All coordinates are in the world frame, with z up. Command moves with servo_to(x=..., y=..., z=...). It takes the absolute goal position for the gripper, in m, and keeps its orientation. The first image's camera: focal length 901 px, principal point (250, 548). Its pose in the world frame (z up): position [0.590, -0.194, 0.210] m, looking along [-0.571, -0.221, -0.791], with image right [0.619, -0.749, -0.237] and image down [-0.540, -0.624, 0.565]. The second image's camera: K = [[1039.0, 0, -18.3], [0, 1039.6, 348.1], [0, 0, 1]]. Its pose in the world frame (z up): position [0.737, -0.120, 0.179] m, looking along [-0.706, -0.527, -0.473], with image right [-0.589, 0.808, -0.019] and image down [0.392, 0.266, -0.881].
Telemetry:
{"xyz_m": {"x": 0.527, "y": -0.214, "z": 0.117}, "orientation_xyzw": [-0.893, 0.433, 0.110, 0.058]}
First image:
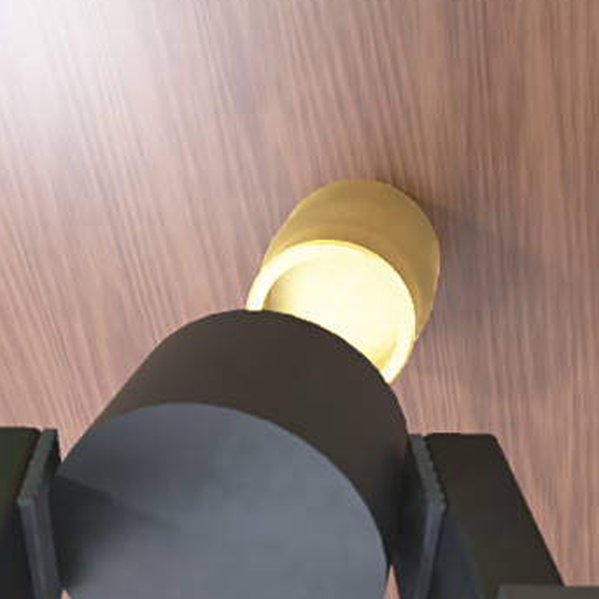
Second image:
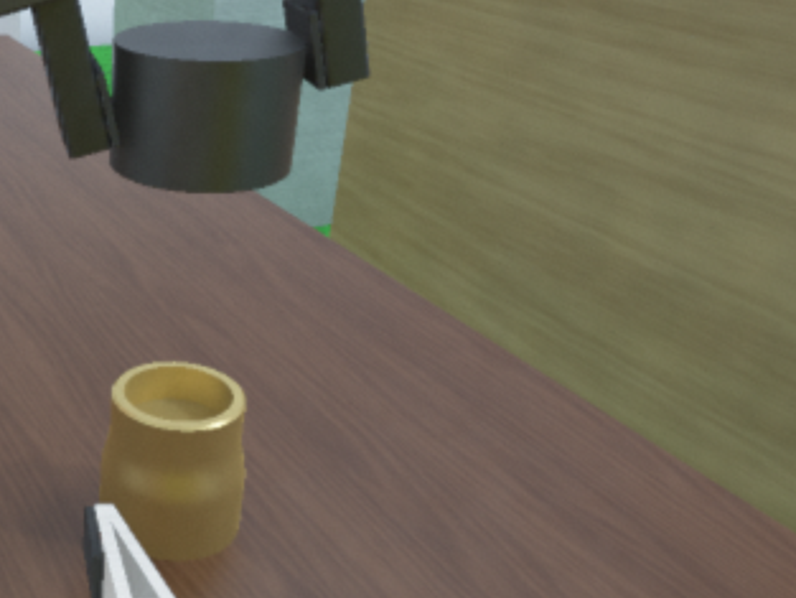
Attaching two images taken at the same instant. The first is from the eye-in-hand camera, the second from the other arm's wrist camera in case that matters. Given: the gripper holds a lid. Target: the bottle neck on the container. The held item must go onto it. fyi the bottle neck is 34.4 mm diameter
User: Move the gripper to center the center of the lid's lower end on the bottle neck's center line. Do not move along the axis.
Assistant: servo_to(x=0.520, y=-0.218, z=0.117)
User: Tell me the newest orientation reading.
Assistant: [-0.893, 0.433, 0.110, 0.058]
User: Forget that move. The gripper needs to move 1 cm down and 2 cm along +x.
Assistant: servo_to(x=0.547, y=-0.214, z=0.107)
